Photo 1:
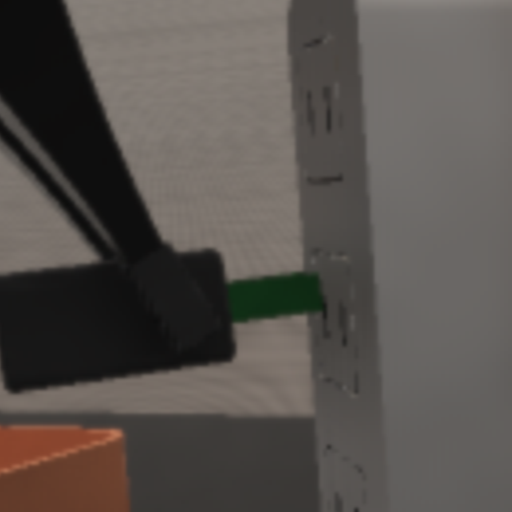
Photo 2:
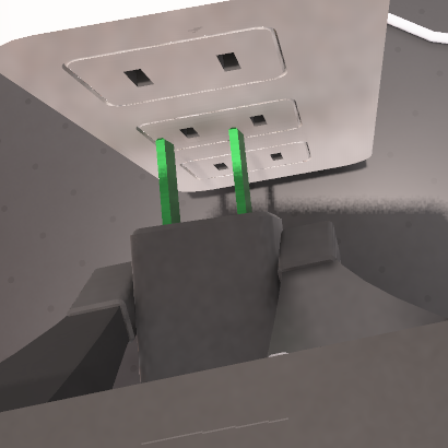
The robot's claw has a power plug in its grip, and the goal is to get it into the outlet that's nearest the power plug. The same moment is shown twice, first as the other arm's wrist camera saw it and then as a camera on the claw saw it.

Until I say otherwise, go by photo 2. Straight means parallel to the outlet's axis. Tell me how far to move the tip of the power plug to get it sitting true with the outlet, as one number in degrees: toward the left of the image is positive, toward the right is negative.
2°

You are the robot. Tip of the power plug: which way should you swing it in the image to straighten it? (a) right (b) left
b

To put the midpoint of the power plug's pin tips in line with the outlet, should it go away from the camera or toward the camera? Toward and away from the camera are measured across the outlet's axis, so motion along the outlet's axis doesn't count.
away

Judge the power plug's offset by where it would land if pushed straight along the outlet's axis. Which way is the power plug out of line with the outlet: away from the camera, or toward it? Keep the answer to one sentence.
It is out of line toward the camera.

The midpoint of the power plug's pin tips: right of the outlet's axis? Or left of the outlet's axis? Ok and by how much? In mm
left, 4 mm

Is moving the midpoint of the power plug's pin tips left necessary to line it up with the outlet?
no

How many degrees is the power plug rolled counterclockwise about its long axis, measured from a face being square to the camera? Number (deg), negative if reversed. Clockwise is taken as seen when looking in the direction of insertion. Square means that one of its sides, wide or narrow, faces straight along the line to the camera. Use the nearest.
12

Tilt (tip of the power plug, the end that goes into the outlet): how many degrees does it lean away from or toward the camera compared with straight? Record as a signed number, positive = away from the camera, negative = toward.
-4°

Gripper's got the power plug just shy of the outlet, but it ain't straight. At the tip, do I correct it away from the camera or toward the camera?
Away

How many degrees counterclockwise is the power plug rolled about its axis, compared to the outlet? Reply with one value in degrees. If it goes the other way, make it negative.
2

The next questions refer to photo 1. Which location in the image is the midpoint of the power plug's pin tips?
x=314, y=290

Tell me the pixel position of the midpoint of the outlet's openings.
x=333, y=320

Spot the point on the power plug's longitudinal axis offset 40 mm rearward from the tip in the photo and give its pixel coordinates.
x=62, y=324

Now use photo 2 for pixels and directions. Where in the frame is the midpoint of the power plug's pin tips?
x=200, y=135

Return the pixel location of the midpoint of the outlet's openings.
x=224, y=126

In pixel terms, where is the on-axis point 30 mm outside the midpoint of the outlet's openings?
x=247, y=296

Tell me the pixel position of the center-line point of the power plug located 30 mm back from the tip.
x=217, y=313

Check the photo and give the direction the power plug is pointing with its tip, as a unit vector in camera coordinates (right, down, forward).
[-0.13, -0.96, 0.25]

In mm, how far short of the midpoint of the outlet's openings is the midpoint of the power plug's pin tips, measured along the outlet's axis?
2 mm

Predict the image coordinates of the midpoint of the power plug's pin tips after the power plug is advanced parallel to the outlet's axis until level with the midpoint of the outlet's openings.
x=198, y=124

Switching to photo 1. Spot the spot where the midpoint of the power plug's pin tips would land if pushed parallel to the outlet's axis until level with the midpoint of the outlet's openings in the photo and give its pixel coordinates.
x=326, y=289
